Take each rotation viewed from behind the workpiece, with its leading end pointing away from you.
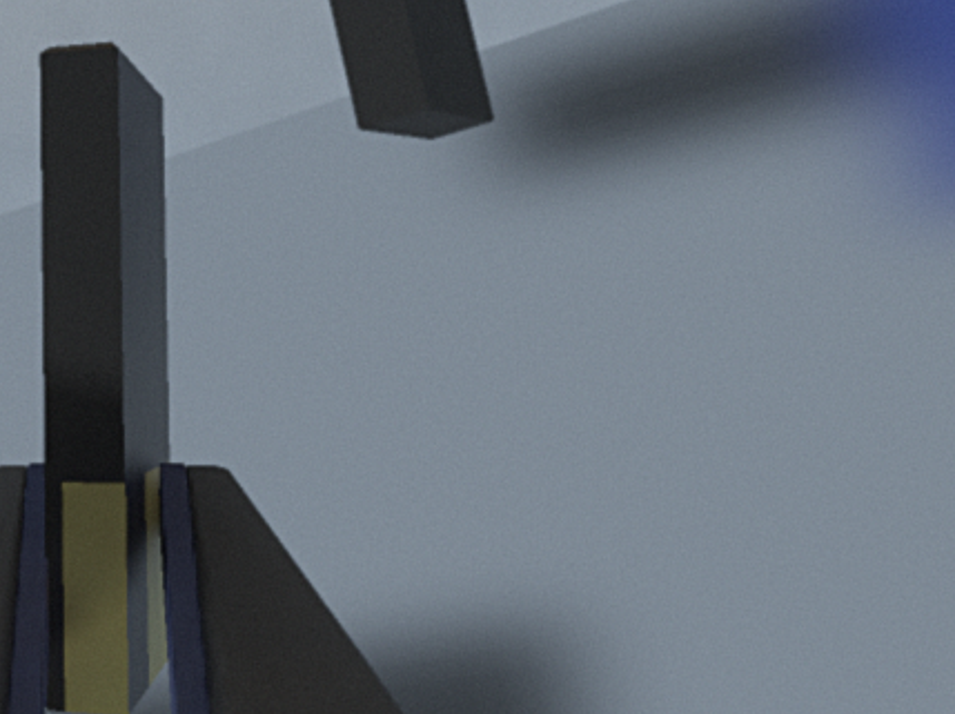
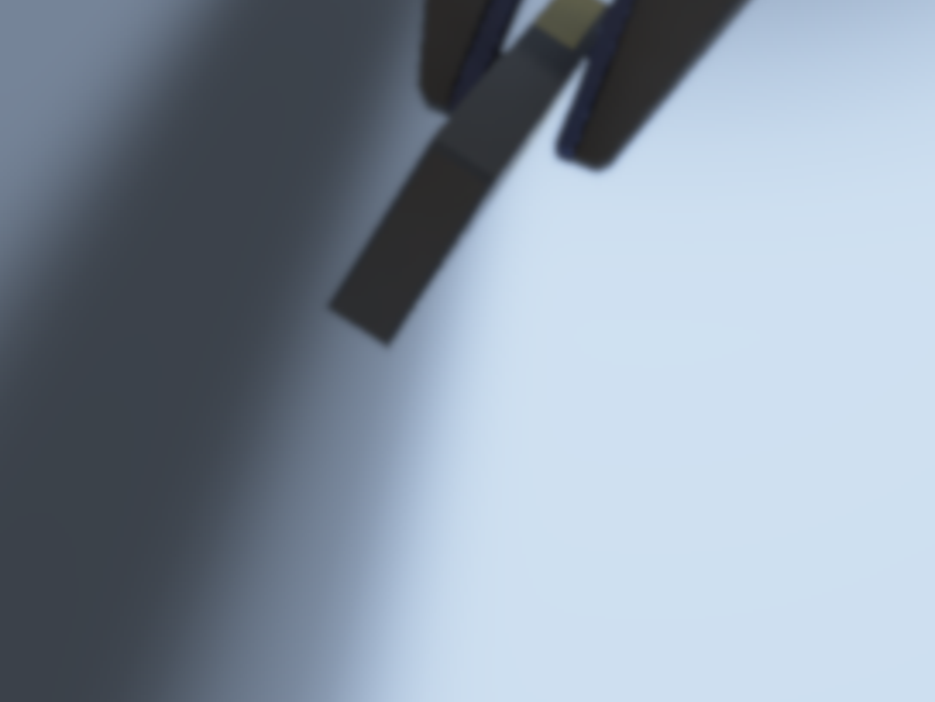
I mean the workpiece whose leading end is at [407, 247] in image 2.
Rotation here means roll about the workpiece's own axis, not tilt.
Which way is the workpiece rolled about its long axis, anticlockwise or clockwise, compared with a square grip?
anticlockwise
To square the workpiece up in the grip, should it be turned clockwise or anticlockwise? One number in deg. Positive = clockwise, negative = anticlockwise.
14
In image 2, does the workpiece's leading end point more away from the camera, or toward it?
toward
